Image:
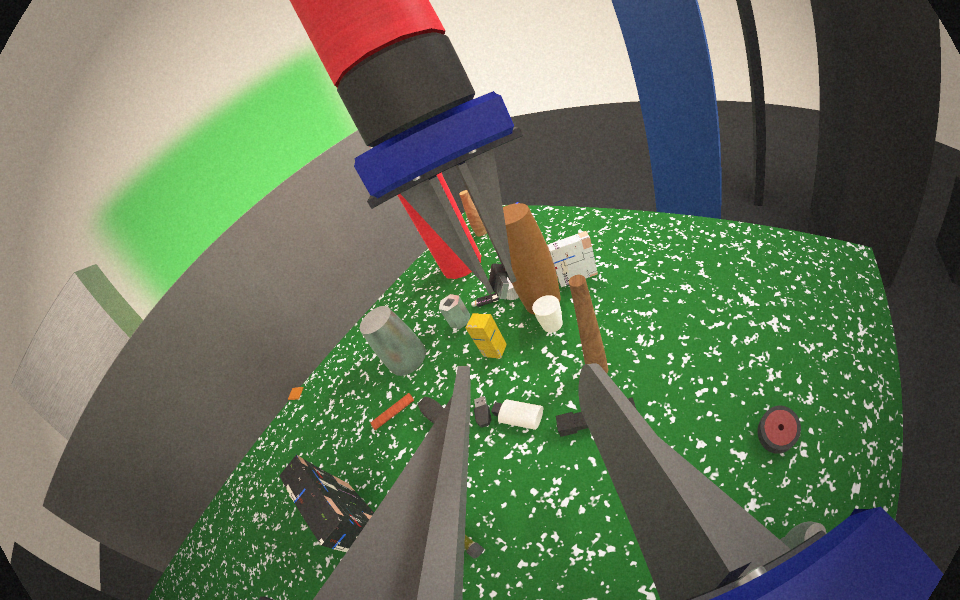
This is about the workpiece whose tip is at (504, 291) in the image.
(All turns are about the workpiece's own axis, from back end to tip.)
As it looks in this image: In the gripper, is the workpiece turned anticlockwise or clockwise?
Clockwise
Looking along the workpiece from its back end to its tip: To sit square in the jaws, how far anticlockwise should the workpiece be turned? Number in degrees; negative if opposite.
-32
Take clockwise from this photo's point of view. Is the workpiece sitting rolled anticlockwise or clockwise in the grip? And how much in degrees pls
Clockwise, 32°
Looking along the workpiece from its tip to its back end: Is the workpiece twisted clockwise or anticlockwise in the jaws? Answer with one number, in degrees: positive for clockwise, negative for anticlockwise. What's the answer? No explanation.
32
